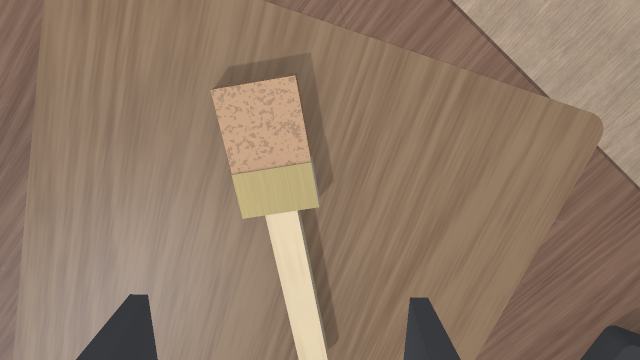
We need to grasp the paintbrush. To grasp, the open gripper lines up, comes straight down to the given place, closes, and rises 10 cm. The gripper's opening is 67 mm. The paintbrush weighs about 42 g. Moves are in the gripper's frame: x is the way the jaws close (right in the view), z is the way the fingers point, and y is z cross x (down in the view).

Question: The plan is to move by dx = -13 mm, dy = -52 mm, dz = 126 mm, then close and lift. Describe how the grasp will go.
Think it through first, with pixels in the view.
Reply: Open fingertips: [204, 72] and [340, 74]
Their height above the table: 8 mm
Way in: clear.
The fingers overlap it by 4 mm from their tips.
Width at the pads: 43 mm
Once gripped, the pads press on it head-on.
Weight: about 42 g
Center of mass: [282, 212], 71 mm horizontally from the middle of where it's gripped
The pads can hold that.
Answer: It's held firmly, and lifts cleanly.
